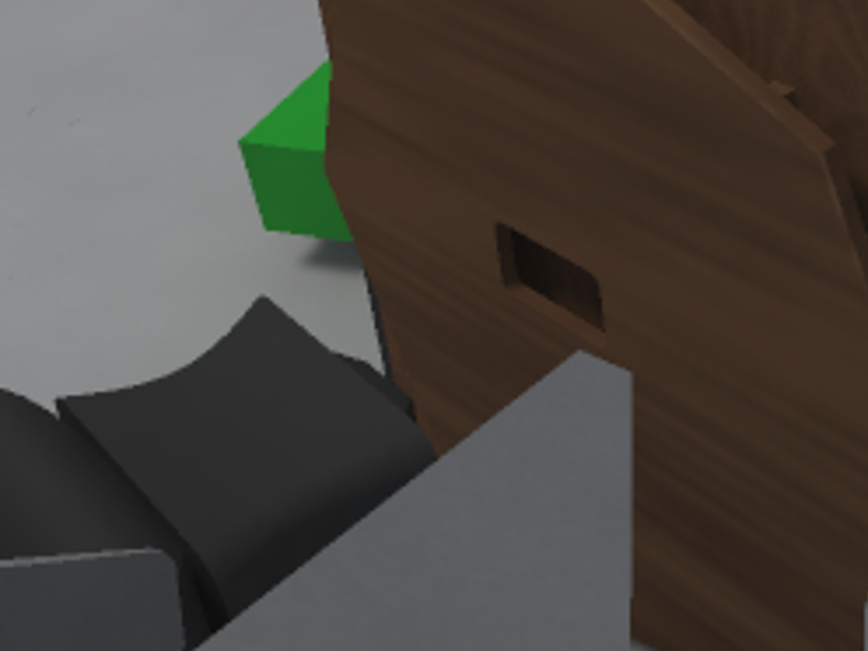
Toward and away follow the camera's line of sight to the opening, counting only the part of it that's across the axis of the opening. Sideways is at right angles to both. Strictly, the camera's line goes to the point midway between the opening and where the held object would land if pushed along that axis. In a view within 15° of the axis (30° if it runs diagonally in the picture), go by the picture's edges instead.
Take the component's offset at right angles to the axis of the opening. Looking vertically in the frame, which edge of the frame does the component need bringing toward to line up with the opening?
The top edge
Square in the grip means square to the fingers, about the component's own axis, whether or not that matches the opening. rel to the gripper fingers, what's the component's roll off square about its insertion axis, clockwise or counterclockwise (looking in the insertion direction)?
clockwise
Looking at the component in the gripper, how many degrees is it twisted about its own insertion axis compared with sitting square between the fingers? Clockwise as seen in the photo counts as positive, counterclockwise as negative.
31.3°
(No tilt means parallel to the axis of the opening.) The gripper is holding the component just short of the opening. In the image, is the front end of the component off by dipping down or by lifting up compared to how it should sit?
down
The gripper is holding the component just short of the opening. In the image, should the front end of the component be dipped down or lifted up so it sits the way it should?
up
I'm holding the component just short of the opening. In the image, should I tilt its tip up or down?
Up
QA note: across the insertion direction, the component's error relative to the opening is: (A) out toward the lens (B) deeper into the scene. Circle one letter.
B
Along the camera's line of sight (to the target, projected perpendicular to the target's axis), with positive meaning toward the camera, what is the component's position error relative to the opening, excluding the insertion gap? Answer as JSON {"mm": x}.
{"mm": -2}
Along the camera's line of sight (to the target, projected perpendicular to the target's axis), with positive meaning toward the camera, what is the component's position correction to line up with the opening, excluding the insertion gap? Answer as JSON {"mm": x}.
{"mm": 2}
